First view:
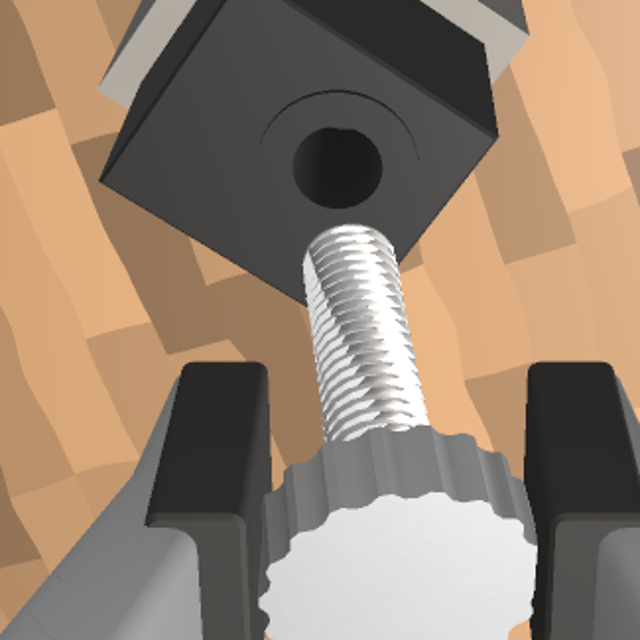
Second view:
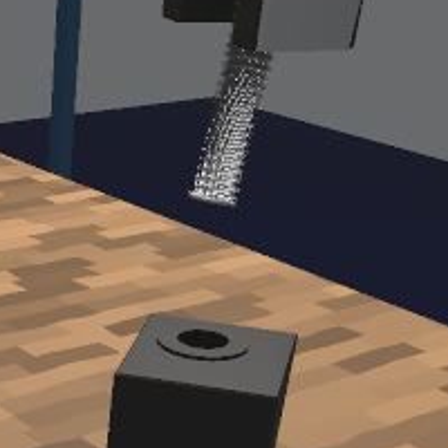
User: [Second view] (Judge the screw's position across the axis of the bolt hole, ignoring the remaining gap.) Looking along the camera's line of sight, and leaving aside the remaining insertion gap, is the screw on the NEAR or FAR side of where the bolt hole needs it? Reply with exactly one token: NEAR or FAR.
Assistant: FAR
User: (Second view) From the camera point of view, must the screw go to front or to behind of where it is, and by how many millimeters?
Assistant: To front, 1.4 mm
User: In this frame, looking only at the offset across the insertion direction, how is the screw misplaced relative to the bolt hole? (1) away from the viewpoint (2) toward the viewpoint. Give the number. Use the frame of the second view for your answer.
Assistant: 1
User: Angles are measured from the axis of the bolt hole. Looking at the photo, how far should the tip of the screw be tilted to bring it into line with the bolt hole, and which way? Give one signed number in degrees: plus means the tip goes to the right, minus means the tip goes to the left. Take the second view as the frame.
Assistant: 7°
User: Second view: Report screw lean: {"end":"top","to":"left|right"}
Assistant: {"end":"top","to":"right"}
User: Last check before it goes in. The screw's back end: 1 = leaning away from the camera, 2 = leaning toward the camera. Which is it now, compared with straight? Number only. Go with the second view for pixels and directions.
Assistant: 1
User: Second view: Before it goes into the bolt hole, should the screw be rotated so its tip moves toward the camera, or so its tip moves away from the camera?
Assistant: It should be rotated so its tip moves away from the camera.
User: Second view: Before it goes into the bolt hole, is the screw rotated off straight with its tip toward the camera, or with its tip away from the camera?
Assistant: It's rotated with its tip toward the camera.
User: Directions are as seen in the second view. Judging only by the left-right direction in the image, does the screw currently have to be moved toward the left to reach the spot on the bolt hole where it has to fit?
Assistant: No
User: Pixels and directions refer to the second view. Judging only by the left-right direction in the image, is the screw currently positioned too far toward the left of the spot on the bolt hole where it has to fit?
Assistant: Yes
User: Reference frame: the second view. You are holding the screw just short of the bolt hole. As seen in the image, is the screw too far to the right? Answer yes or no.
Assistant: No
